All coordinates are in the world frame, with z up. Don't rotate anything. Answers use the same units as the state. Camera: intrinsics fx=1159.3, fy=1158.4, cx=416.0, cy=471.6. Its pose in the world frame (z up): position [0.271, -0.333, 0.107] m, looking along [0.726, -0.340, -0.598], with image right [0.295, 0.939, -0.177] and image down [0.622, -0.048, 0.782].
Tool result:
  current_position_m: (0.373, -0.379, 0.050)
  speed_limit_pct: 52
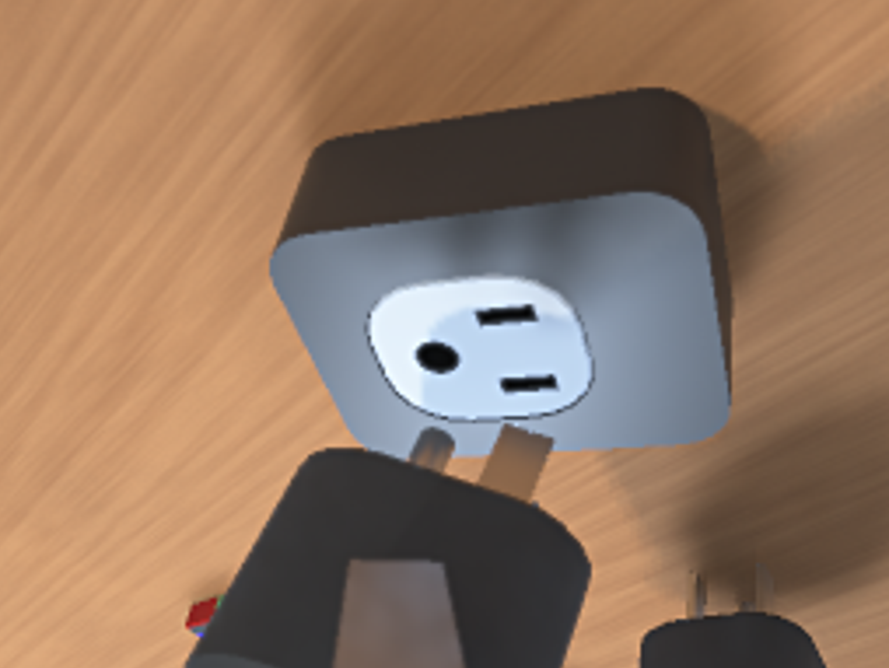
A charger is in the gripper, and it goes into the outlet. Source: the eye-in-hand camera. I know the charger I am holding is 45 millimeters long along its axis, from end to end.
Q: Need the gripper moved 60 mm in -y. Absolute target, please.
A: (0.373, -0.439, 0.050)
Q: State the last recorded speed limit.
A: 52%
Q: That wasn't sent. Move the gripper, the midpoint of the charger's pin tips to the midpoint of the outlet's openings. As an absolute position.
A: (0.371, -0.381, 0.035)
